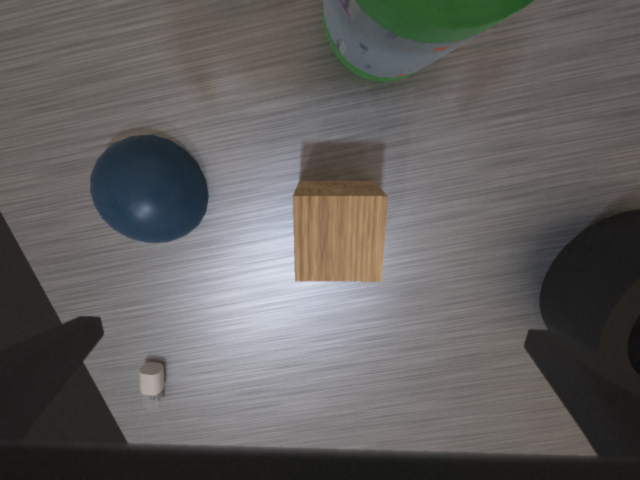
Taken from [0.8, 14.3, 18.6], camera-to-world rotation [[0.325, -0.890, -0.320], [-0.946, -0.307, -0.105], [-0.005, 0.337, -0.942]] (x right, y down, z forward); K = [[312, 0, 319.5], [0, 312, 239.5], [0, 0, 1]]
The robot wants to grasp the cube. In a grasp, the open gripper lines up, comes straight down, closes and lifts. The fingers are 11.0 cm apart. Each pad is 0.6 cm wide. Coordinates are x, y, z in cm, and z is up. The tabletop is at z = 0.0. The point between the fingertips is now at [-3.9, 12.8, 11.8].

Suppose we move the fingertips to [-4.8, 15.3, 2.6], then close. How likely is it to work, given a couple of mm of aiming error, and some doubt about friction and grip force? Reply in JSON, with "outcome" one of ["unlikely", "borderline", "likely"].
{"outcome": "unlikely"}
